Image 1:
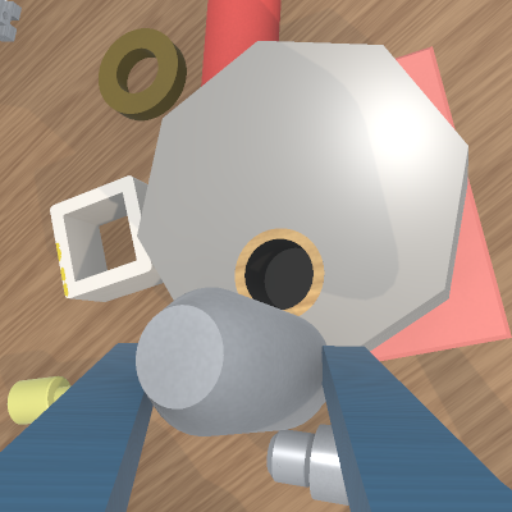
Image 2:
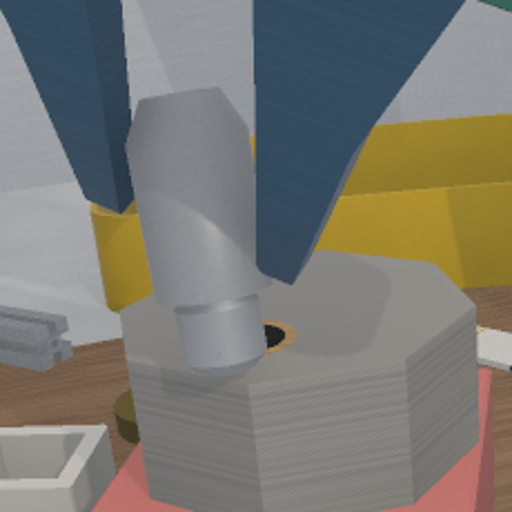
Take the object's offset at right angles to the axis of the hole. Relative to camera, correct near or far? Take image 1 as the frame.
Far
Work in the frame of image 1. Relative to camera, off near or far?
Near
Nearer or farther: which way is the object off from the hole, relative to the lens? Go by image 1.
Nearer
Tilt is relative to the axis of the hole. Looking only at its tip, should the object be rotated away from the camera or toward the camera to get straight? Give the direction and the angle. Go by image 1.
Away from the camera, 6°
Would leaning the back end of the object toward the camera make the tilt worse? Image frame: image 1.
No
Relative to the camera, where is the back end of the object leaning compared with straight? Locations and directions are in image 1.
Away from the camera
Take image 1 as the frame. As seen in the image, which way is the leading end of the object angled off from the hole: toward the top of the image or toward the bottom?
bottom
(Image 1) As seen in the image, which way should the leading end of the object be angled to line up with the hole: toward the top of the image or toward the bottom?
top
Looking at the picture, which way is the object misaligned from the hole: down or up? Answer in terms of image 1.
Down
